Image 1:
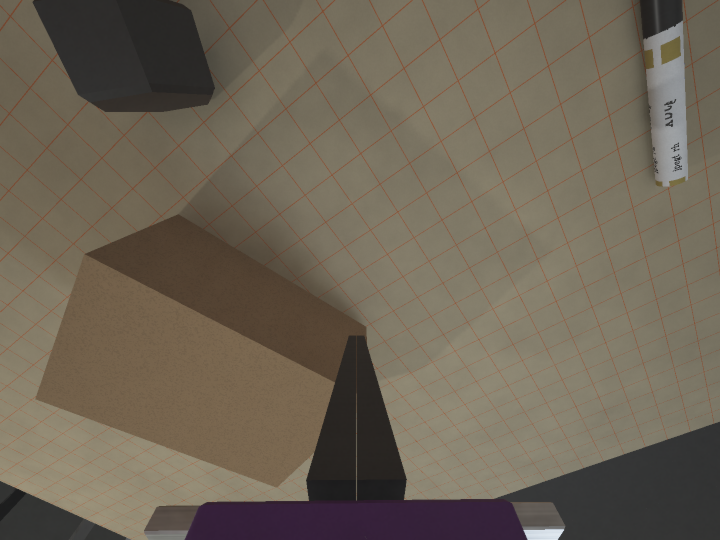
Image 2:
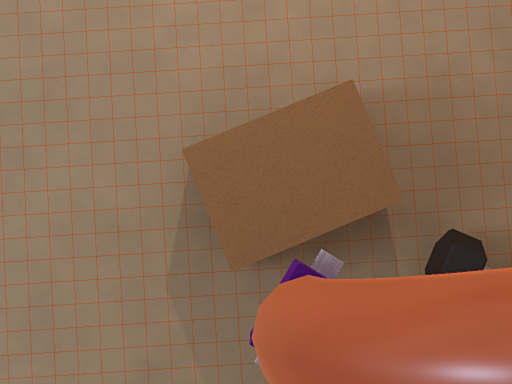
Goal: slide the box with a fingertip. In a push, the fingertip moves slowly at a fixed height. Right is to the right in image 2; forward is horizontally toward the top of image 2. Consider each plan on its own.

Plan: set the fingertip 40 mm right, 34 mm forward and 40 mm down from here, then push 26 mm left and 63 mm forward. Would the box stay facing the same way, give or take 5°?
Yes

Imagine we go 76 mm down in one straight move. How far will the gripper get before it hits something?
All the way
